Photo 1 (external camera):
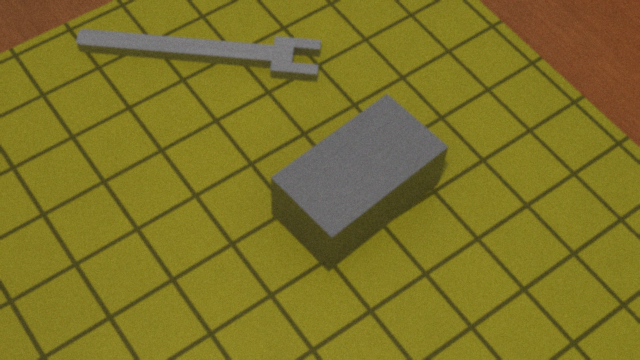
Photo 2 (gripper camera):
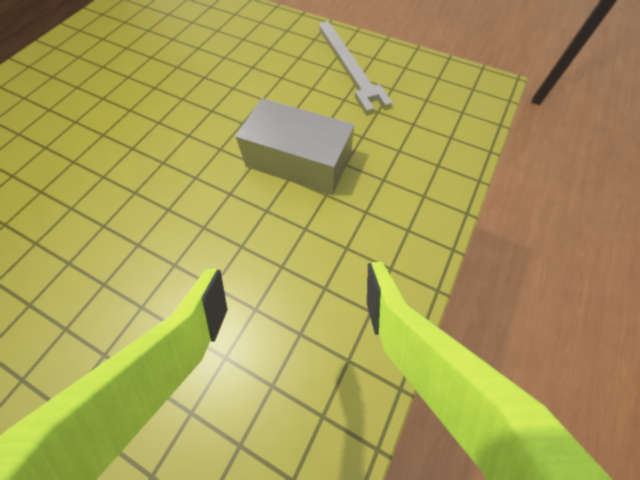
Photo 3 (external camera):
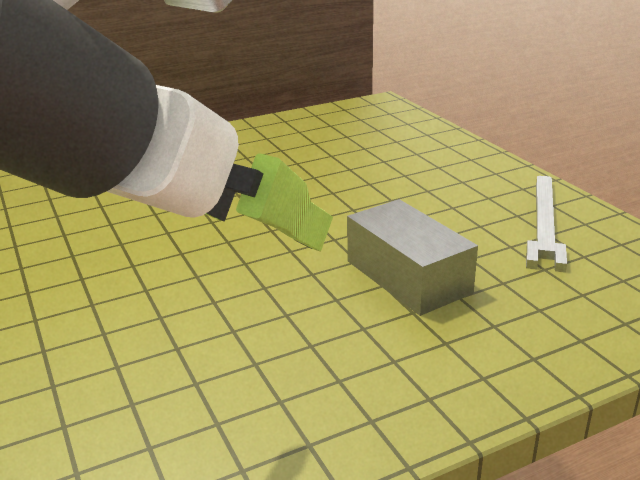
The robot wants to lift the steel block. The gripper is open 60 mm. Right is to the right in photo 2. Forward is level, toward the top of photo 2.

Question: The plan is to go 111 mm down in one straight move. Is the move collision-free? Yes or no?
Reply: Yes
